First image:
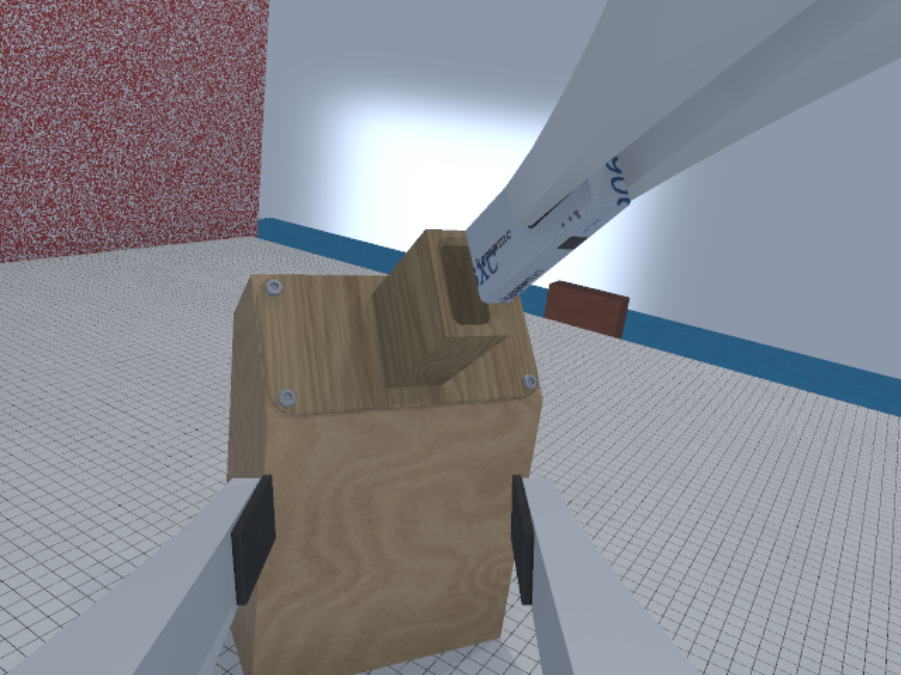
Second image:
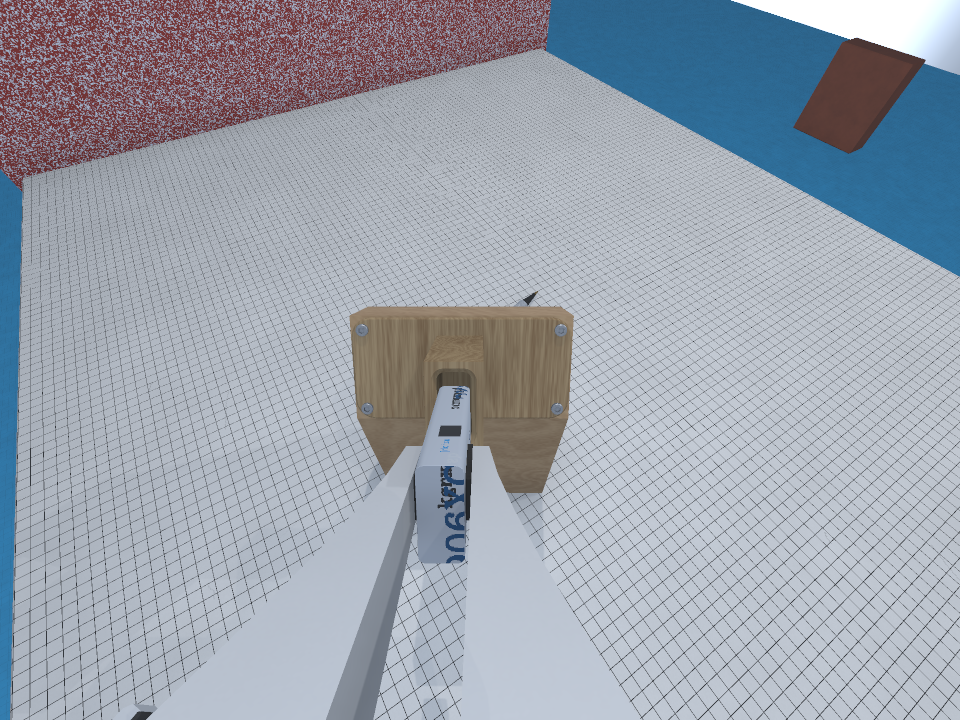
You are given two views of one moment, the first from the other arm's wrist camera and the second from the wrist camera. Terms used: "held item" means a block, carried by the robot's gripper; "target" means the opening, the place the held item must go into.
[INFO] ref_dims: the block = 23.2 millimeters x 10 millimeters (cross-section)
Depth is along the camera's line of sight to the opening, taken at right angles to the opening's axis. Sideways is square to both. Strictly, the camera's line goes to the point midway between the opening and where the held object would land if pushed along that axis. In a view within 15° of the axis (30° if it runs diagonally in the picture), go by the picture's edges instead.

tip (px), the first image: (488,264)
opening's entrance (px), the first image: (468,281)
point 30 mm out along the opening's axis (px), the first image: (519,232)
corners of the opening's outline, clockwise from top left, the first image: (441,242), (477,243), (495,321), (457,322)
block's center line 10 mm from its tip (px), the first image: (505,248)
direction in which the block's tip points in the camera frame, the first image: [-0.42, 0.36, 0.83]
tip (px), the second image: (455,419)
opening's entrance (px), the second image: (454,408)
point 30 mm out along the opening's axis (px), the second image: (447,445)
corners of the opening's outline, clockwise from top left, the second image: (435,373), (471,373), (471,441), (437,441)
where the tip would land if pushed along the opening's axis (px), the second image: (456,407)
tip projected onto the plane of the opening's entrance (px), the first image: (470,281)

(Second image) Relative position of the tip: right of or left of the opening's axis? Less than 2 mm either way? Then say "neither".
neither
